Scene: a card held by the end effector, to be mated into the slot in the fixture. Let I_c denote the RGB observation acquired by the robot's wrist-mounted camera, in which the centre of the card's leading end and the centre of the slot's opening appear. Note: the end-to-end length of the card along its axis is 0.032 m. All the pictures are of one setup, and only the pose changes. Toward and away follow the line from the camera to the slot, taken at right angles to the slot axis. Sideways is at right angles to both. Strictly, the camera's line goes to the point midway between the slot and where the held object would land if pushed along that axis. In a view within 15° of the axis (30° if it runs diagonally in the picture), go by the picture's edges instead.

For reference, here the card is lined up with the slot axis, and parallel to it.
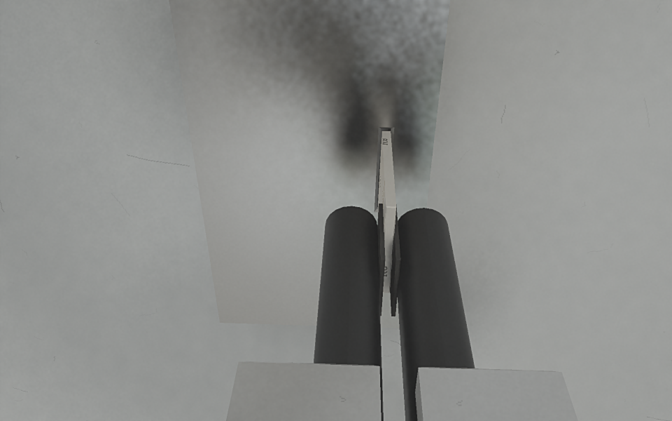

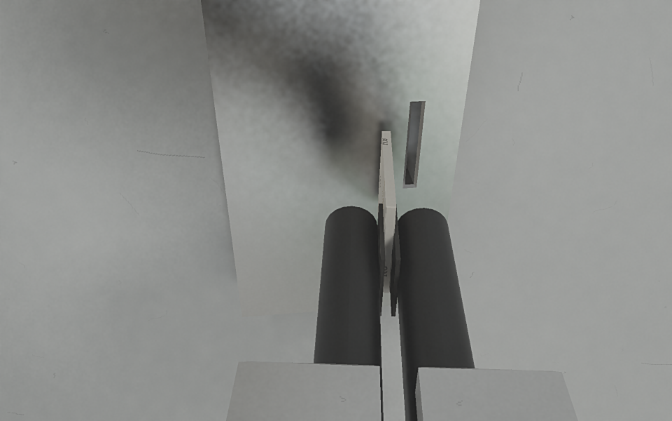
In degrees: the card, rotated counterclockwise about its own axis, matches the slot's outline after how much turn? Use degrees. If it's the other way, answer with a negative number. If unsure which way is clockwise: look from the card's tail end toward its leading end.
0

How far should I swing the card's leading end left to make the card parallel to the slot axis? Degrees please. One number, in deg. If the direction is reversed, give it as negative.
8

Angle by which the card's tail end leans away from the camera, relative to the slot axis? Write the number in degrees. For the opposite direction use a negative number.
-4

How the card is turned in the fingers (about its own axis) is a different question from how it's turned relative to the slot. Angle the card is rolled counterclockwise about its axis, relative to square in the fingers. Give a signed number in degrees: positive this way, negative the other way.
0

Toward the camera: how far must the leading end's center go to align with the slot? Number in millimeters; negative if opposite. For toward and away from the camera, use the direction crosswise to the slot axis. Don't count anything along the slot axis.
2

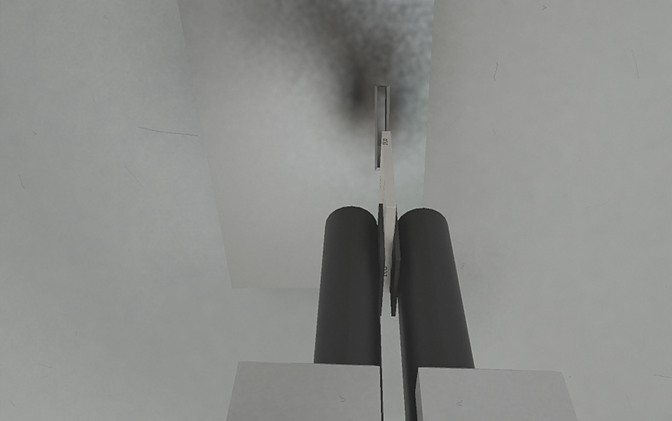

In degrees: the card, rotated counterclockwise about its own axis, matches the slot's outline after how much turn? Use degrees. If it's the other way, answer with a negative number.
2

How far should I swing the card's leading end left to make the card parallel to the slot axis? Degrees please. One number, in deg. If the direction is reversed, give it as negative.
0

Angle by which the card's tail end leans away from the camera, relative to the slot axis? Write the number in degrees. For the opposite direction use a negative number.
0

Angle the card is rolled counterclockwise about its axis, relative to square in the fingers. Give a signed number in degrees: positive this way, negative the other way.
0

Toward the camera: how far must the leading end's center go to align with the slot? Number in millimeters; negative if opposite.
5

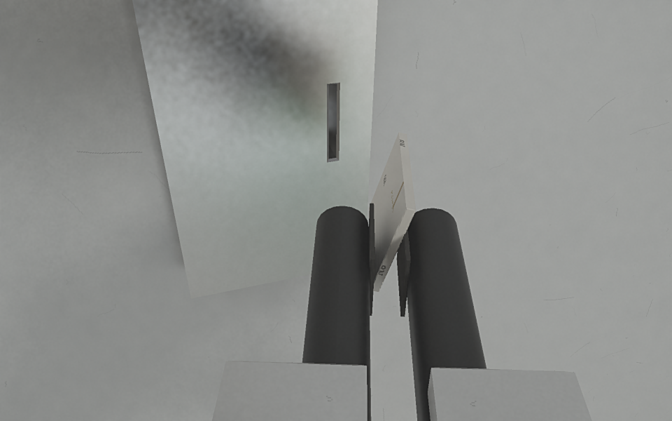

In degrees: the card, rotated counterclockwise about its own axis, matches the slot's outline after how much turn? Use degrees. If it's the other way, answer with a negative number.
16

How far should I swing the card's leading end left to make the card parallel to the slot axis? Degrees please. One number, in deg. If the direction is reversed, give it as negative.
16

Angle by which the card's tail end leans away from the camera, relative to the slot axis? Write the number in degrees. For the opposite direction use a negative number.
-10

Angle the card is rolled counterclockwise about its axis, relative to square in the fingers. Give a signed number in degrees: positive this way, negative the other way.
-16

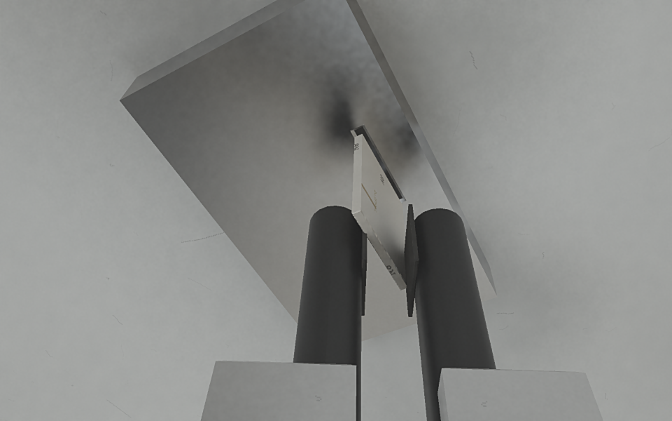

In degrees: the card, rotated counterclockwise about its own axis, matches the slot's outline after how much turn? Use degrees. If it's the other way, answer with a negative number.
0

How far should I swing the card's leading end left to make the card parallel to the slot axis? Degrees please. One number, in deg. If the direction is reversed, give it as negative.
0

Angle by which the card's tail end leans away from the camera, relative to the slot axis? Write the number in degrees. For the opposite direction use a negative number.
0

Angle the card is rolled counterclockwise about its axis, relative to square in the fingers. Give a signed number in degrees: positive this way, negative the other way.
28

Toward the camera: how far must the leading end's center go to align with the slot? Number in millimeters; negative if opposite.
0

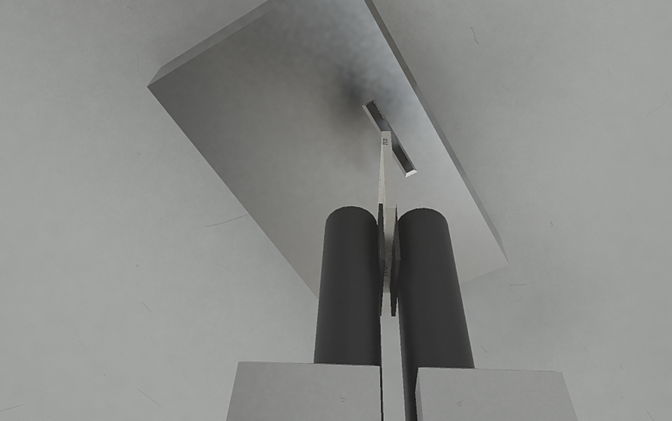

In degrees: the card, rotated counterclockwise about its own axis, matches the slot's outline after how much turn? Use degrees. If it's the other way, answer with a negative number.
31

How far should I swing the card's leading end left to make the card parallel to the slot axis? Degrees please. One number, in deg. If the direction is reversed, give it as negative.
0

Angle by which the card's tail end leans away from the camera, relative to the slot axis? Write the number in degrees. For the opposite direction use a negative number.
1

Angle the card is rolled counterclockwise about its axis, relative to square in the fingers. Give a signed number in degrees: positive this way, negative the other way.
0

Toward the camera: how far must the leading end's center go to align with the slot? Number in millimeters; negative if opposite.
1

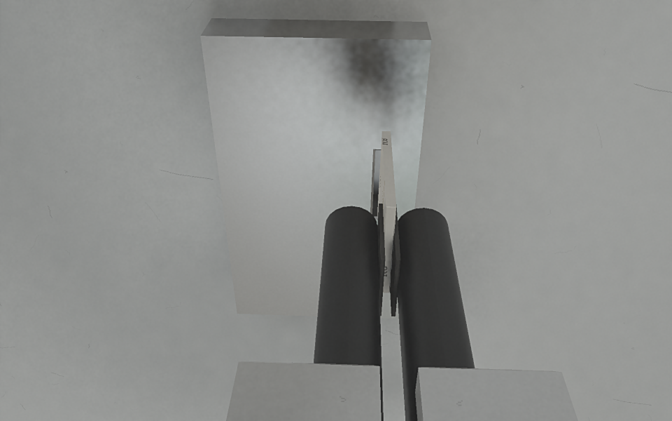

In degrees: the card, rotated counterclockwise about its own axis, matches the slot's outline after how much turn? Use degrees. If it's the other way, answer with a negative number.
0

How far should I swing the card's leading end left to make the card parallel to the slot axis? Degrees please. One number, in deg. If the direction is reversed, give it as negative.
0

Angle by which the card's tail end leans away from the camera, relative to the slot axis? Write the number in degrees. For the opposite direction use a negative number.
0

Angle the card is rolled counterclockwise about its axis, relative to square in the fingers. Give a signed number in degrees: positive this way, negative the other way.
0

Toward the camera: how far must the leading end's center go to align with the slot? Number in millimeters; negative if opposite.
-19

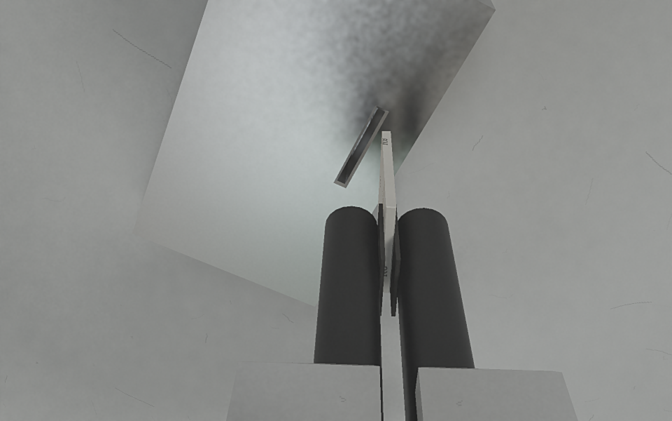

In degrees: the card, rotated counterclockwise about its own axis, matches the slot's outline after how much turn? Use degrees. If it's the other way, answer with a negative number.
-24

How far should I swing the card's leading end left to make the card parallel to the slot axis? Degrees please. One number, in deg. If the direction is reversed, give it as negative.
-3

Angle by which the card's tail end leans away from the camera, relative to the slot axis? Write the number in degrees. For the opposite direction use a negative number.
2

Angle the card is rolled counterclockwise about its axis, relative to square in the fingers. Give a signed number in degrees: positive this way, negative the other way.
0

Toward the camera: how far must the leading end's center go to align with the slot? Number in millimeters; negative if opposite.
3
